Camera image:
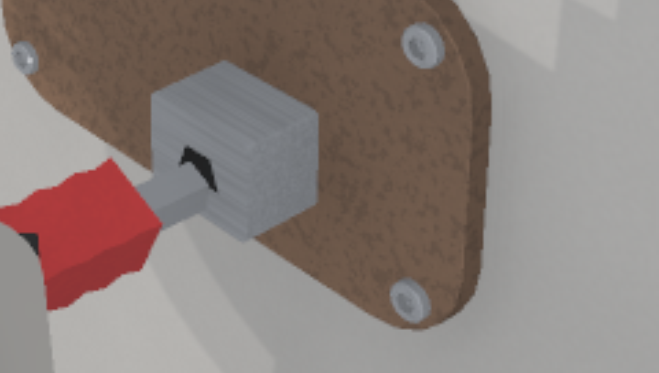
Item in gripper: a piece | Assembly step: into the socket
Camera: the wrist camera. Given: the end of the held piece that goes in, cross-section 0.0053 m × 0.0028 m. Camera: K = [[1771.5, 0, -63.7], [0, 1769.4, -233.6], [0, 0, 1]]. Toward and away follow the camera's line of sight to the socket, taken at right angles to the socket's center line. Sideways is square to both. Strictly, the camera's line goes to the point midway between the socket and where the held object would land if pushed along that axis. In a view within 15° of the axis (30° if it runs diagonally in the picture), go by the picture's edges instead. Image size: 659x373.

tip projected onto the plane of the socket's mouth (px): [209, 174]
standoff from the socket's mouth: 1.8 mm
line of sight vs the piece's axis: 57°
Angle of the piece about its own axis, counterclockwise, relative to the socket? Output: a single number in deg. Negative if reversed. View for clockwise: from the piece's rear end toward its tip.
-24
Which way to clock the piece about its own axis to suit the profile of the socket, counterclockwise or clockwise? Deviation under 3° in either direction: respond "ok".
counterclockwise
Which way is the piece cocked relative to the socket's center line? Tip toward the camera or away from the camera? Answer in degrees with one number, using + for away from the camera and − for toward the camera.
-1
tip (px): [195, 180]
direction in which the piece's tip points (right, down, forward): [0.83, -0.24, 0.50]
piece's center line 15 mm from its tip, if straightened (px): [82, 237]
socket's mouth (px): [197, 166]
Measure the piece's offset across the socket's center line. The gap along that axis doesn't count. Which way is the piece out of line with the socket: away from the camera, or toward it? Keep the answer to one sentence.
It is out of line toward the camera.
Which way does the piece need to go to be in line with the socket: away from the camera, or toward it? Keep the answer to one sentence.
It needs to go away from the camera.
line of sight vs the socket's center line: 55°
